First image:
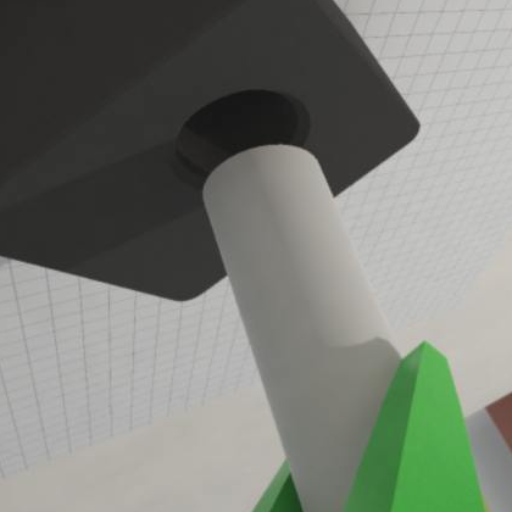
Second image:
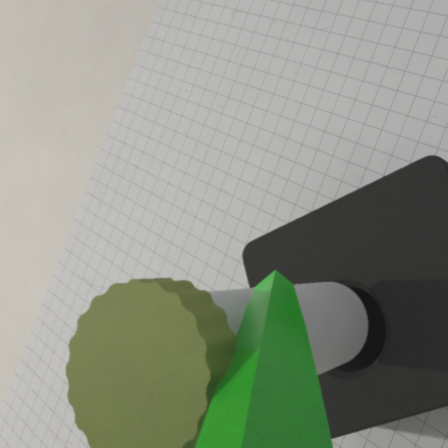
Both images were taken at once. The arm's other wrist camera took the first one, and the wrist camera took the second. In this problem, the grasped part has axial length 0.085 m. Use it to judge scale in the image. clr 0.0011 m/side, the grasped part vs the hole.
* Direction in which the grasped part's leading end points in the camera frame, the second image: [0.40, 0.13, 0.90]

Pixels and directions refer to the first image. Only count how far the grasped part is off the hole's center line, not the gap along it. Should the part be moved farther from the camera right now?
No

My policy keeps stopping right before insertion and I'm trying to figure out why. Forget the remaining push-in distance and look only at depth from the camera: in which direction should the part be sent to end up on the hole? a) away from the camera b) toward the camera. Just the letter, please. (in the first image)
b
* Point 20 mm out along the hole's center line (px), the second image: (312, 332)
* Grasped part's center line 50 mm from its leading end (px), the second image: (243, 344)
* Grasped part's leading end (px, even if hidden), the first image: (262, 181)
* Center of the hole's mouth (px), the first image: (243, 142)
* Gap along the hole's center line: 0.96 cm
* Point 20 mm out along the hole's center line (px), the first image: (281, 212)
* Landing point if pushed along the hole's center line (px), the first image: (244, 149)
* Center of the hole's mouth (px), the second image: (344, 328)
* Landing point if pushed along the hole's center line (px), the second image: (345, 321)
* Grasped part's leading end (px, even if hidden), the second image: (330, 322)

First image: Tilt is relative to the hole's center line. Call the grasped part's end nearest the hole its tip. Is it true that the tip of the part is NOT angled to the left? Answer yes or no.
yes

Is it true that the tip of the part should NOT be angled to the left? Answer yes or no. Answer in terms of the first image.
no
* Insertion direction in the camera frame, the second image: [0.50, 0.18, 0.85]

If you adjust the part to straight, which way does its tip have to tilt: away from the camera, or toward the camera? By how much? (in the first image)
Toward the camera, 3 degrees

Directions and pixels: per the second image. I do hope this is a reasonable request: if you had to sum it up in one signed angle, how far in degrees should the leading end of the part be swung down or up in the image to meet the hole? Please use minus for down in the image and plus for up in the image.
-4°

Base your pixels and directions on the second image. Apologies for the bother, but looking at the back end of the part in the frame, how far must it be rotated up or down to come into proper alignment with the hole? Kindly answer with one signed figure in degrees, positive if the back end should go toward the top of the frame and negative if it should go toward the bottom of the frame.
+4°

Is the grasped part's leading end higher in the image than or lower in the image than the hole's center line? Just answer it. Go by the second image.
Higher

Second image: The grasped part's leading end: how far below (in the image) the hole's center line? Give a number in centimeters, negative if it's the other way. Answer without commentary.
-0.22
